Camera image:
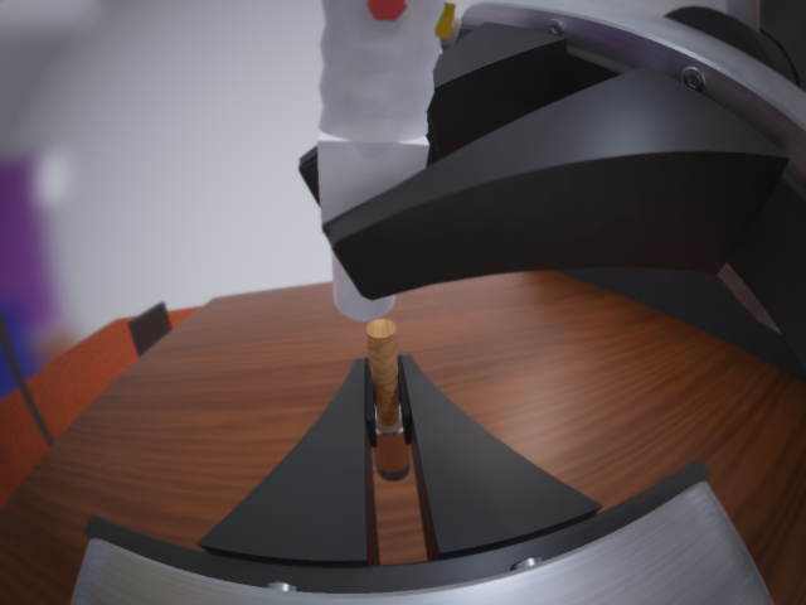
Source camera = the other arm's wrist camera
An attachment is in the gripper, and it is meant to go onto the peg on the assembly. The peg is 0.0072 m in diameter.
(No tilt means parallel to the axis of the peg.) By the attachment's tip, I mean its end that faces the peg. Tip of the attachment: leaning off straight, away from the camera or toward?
Away
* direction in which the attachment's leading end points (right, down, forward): [-0.11, 0.65, 0.75]
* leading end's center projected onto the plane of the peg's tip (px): (369, 347)
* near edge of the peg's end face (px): (381, 337)
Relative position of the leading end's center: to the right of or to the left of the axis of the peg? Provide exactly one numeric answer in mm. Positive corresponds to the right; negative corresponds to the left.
-3
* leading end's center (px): (364, 298)
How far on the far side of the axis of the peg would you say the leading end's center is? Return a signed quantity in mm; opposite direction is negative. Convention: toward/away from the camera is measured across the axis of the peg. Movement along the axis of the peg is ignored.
-7
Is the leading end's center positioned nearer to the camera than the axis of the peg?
yes
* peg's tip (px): (380, 328)
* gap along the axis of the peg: 13 mm
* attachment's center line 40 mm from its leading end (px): (376, 79)
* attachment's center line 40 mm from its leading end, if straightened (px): (348, 79)
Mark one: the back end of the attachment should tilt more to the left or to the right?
left
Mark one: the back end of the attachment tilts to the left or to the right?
right
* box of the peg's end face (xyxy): [365, 319, 395, 337]
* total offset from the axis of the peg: 7 mm
